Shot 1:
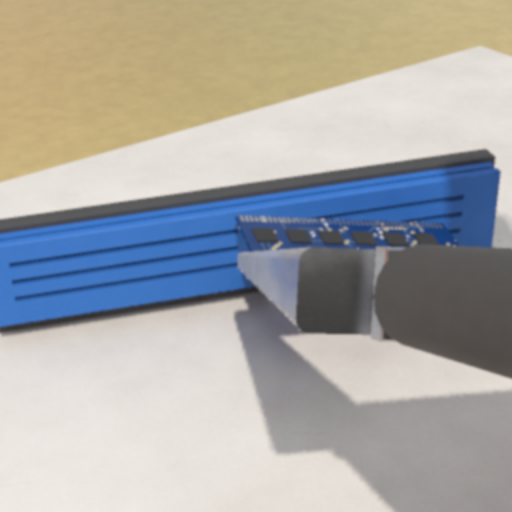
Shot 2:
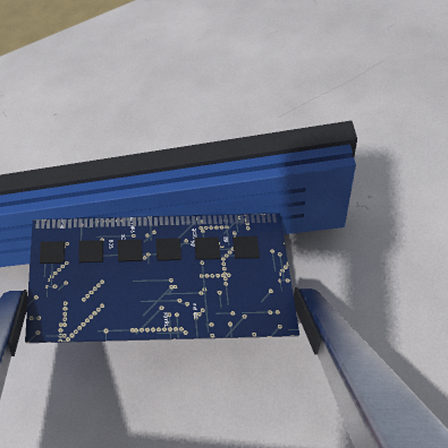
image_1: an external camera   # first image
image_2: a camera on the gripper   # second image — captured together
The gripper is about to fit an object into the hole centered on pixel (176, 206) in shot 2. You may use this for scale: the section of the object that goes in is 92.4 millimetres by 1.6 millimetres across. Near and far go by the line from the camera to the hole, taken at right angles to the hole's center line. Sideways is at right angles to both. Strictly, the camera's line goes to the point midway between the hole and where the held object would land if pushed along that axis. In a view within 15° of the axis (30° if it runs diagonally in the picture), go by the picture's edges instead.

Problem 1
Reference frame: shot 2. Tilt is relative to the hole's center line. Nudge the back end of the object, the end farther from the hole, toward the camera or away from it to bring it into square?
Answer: Toward the camera
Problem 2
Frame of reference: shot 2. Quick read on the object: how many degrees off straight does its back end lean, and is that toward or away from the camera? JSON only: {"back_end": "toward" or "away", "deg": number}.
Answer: {"back_end": "away", "deg": 7.4}
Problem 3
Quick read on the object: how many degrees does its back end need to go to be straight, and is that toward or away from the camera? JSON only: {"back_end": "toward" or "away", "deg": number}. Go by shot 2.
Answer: {"back_end": "toward", "deg": 7.4}
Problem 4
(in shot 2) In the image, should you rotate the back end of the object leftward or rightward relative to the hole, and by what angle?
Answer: Leftward, 1.5°
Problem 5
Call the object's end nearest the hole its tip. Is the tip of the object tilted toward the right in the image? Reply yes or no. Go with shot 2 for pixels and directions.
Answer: no
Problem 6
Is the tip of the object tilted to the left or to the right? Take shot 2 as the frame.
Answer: The tip is tilted to the left.
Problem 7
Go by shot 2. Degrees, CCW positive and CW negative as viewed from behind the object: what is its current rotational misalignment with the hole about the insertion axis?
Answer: -12.7°
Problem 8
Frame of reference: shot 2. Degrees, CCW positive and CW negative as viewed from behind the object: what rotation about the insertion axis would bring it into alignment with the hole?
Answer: 12.7°
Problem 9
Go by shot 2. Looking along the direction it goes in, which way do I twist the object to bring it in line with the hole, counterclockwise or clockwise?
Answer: Twist it 12.7° counterclockwise.
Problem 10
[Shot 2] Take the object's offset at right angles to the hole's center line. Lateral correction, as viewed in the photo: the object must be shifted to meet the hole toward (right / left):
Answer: Right
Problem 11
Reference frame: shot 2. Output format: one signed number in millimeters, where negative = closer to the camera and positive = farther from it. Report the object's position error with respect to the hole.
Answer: 1.8
